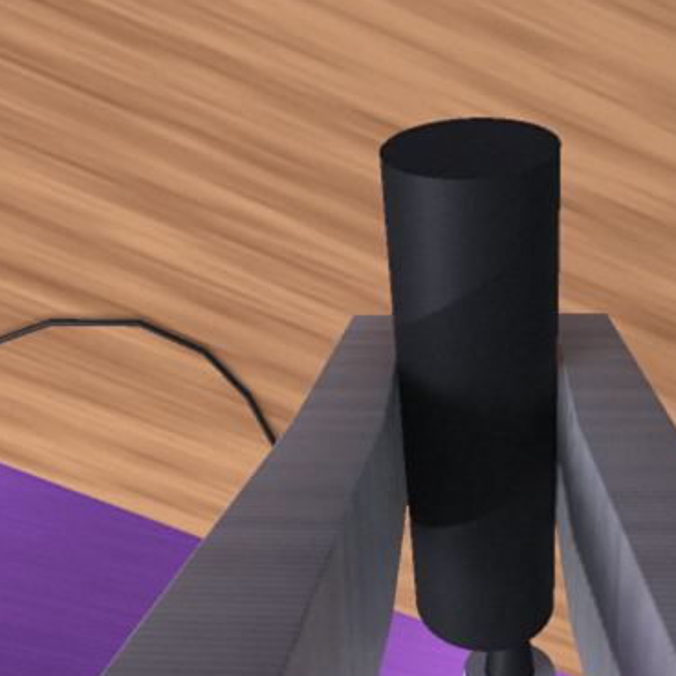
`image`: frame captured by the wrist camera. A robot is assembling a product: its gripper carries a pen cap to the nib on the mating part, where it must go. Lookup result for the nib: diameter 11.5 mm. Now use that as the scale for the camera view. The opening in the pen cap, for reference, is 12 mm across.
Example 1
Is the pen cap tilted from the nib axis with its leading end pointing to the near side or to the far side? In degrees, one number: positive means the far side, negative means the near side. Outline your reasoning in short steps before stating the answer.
If it were straight, the pen cap would be seen about 52° from end-on
It's seen about 44° from end-on
Its back end leans 52 - 44 = 8° to the near side, so its leading end points to the far side
Answer: 8
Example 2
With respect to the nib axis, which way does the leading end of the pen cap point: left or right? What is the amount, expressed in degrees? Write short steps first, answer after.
Leading end at [484, 599]
50 mm back along its center line: [470, 172]
If it were straight, that would be at [482, 149]
The difference has a component of 10.9 px left
At about 11.35 px/mm, that's 10.9 / 11.35 = 1.0 mm
Its back end leans asin(1.0 / 50) = 1° that way, so its leading end points right
Answer: Right, 1°
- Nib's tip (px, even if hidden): [509, 608]
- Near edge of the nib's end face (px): [510, 618]
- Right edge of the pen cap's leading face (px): [554, 600]
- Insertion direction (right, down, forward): [0.04, 0.93, 0.36]
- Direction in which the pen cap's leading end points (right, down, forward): [0.07, 0.87, 0.49]
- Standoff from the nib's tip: 1.2 mm
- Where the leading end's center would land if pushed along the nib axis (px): [484, 608]
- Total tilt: 8°
